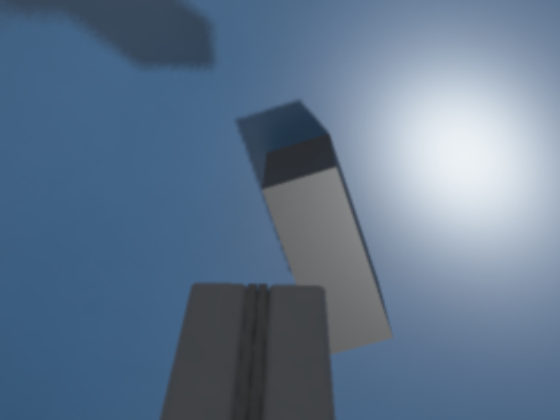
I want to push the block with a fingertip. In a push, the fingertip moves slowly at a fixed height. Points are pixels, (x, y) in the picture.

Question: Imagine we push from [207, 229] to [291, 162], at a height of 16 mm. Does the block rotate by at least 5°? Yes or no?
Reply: Yes
